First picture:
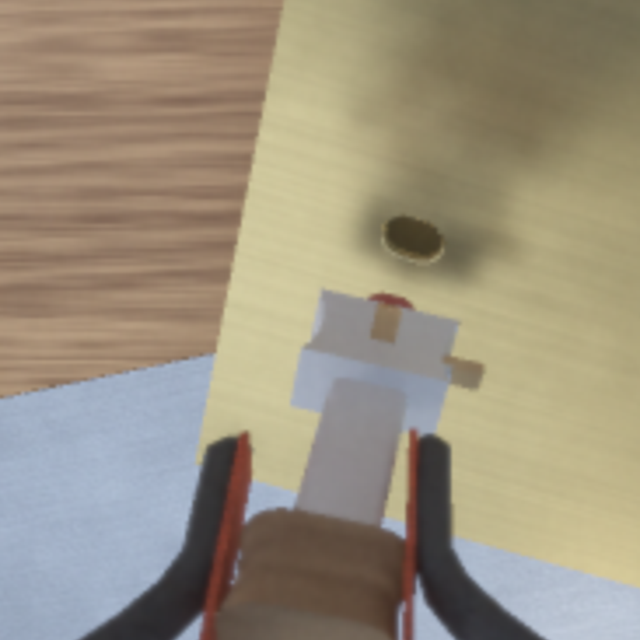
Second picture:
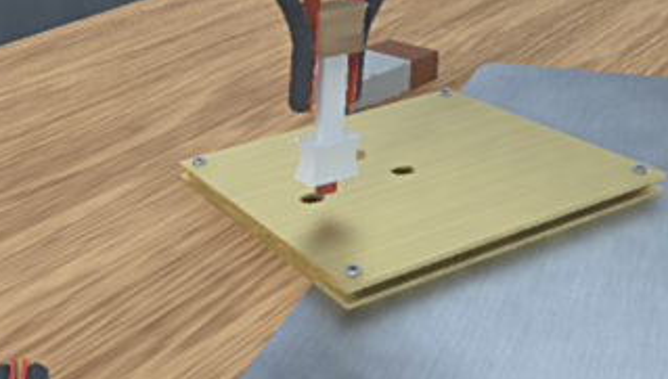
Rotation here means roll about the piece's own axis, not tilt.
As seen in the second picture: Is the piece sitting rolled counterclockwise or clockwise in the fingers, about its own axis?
Clockwise
